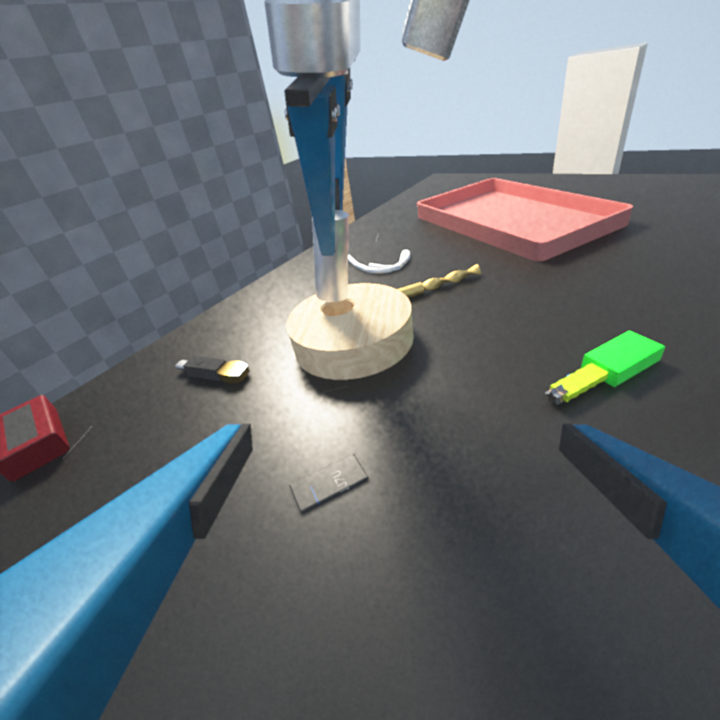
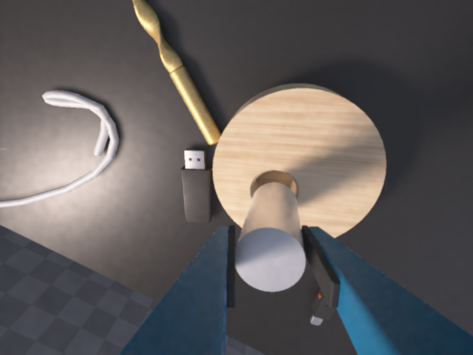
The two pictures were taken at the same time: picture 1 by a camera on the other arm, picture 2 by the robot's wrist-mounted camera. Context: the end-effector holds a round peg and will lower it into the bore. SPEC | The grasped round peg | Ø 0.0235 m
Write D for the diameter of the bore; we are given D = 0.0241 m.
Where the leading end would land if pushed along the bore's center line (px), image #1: [334, 306]
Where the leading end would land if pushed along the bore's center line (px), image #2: [274, 195]
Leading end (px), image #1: [331, 294]
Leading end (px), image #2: [274, 204]
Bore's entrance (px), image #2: [274, 191]

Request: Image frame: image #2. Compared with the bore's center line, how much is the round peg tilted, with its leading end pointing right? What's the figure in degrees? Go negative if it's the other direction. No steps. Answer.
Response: +2

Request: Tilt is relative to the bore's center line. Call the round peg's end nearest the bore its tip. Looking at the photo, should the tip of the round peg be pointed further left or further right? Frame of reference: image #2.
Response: It should be pointed further left.

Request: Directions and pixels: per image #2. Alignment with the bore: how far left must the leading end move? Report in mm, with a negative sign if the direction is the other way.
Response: -0.1

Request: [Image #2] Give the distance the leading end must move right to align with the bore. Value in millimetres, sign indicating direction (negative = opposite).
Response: +0.1

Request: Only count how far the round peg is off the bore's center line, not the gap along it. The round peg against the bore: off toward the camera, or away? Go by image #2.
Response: away

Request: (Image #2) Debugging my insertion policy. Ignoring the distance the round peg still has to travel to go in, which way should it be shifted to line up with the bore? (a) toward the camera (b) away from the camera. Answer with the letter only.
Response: a
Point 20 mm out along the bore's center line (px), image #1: [332, 281]
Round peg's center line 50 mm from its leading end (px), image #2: [269, 250]
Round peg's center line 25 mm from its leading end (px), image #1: [331, 261]

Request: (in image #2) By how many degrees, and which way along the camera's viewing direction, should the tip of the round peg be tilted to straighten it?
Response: 10° toward the camera

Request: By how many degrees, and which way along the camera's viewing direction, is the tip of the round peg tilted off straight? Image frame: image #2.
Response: 10° away from the camera
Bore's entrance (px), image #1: [337, 306]
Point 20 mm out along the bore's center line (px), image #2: [274, 209]

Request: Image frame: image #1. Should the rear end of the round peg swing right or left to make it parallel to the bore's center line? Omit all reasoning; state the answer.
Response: Left
